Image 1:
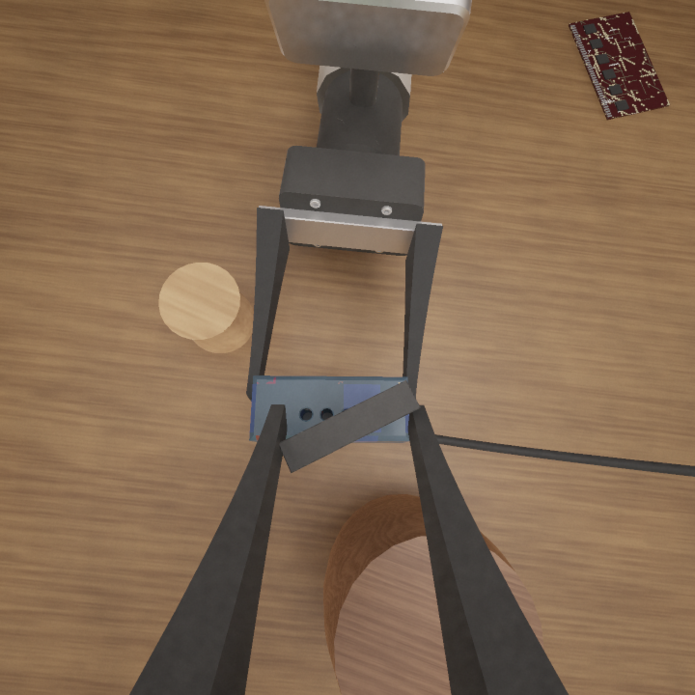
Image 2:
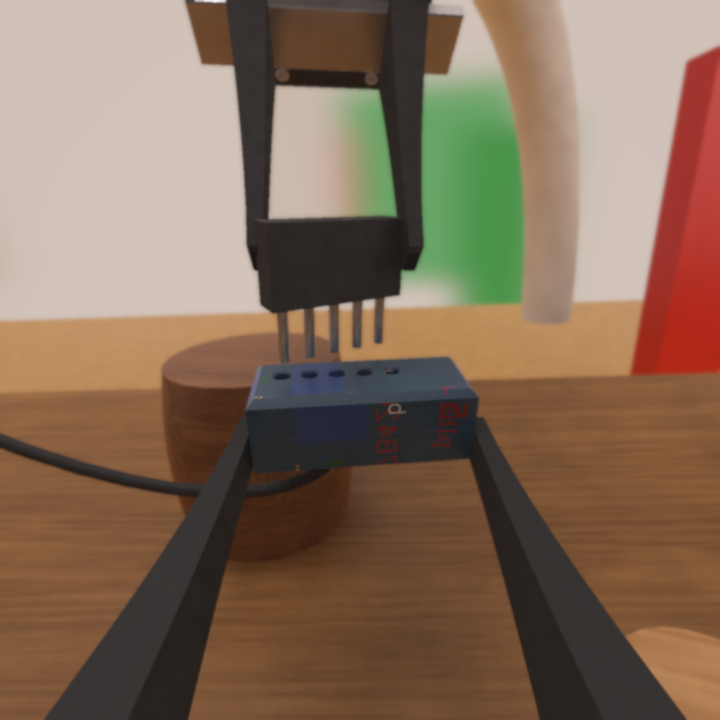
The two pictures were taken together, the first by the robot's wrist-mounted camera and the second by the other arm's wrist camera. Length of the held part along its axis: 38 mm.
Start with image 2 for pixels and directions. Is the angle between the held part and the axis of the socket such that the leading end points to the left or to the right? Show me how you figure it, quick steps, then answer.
Leading end at [334, 351]
30 mm back along its center line: [333, 250]
If it were straight, that would be at [330, 250]
The difference has a component of 3.1 px to the right
At about 3.64 px/mm, that's 3.1 / 3.64 = 0.9 mm
Its back end leans asin(0.9 / 30) = 2° that way, so its leading end points to the left
So: left
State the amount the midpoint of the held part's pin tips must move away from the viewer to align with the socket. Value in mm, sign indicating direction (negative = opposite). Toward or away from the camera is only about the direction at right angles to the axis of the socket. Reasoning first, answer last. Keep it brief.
Leading end at [334, 351], socket at [337, 373]
Gap along the axis ≈ 4.2 mm
Pushed straight in, it lands at [334, 363]
Its miss has a component of 9.2 px away from the viewer
Scale that way ≈ 1.43 px/mm
Offset = 9.2 / 1.43 = 6.4 mm
So: -6.4
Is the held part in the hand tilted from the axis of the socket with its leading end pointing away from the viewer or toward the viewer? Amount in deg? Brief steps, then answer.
Leading end at [334, 351]
30 mm back along its center line: [333, 250]
If it were straight, that would be at [330, 250]
The difference has a component of 0.5 px away from the viewer
At about 0.65 px/mm, that's 0.5 / 0.65 = 0.8 mm
Its back end leans asin(0.8 / 30) = 2° that way, so its leading end points toward the viewer
So: toward, 2°
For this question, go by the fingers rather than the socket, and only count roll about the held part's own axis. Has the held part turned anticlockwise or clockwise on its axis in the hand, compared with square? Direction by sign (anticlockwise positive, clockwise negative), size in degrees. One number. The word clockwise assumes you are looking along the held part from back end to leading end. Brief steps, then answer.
Across its leading end, its midline runs from [279, 362] to [381, 341]
Square in the fingers, that would run from [275, 352] to [391, 350]
So it's rolled about 26° anticlockwise
So: 26
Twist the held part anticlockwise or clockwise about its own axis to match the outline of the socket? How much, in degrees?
clockwise, 26°
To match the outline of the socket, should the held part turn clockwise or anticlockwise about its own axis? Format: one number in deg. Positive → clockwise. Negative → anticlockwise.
26
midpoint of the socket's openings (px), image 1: [347, 414]
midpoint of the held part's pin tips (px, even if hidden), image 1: [348, 430]
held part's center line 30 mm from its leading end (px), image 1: [349, 426]
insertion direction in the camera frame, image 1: [-0.03, 0.26, 0.97]
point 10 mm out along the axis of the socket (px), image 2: [335, 341]
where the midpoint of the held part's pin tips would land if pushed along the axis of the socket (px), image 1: [348, 431]
